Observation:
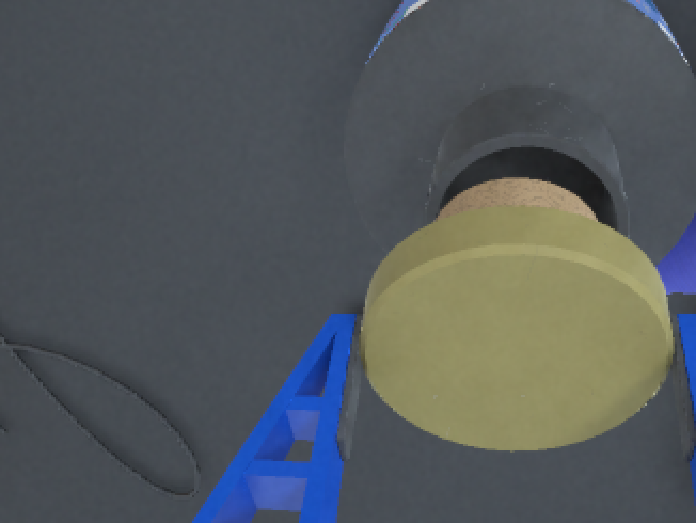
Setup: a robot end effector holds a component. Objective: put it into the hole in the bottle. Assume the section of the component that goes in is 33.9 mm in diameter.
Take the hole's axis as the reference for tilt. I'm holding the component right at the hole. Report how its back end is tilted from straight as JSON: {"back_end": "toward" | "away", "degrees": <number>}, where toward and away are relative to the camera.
{"back_end": "away", "degrees": 13.9}
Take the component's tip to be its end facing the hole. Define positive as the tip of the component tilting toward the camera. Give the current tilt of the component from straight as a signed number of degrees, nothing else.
13.9
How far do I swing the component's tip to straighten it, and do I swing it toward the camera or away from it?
13.9°, away from the camera
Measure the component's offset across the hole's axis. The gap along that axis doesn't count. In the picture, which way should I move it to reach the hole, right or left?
right
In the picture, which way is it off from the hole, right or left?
left
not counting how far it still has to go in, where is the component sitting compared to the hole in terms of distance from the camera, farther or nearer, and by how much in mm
nearer, 5 mm
